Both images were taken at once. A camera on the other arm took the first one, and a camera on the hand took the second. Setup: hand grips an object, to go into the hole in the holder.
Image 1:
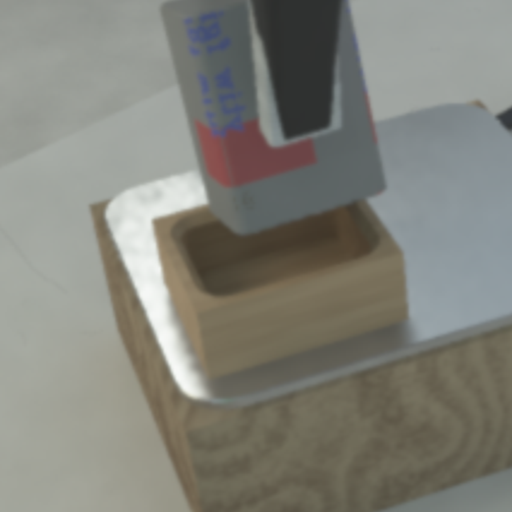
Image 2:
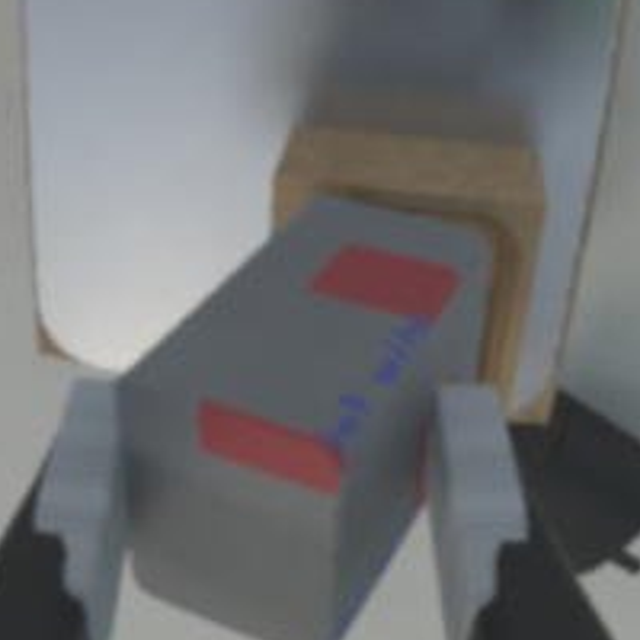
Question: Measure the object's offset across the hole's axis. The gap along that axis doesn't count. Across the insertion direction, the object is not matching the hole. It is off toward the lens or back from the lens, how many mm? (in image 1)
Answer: Back from the lens, 2.0 mm.
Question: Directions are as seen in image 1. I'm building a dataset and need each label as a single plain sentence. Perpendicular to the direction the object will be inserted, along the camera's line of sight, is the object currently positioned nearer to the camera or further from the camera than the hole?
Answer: It is positioned further from the camera.
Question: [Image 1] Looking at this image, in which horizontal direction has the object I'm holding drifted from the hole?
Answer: To the right.
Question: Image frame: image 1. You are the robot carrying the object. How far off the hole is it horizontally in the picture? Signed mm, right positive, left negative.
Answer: +6.0 mm
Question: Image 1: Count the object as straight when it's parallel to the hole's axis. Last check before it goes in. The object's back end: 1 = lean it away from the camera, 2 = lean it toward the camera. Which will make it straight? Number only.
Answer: 2
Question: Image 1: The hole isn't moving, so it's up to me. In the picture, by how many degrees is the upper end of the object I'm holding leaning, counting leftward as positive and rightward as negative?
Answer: 5°
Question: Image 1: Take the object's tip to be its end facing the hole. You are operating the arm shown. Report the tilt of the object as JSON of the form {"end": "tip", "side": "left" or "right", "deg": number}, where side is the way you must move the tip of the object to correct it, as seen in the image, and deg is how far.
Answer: {"end": "tip", "side": "left", "deg": 5}
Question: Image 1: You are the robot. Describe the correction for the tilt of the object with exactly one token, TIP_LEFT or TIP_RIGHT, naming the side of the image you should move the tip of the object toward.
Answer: TIP_LEFT
